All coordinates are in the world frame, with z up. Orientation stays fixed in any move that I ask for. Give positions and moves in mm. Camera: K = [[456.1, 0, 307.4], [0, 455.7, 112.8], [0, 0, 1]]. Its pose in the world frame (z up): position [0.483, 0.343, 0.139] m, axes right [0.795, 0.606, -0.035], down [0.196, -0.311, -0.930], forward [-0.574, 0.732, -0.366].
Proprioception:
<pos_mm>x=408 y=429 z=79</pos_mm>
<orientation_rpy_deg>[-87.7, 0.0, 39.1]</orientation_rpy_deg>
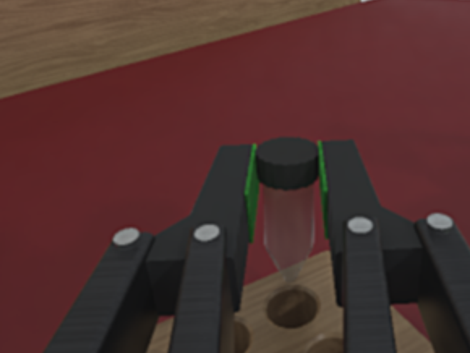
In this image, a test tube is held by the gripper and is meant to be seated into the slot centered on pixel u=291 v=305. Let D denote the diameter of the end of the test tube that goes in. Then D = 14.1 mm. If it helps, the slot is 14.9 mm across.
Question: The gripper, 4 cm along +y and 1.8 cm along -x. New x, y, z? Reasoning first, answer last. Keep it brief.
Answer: Now at x=408 y=429 z=79
Move by x=-18 y=40 z=0
x: 408 - 18 = 390
y: 429 + 40 = 469
z: 79 + 0 = 79
Final answer: x=390 y=469 z=79
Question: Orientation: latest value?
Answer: [-87.7, 0.0, 39.1]
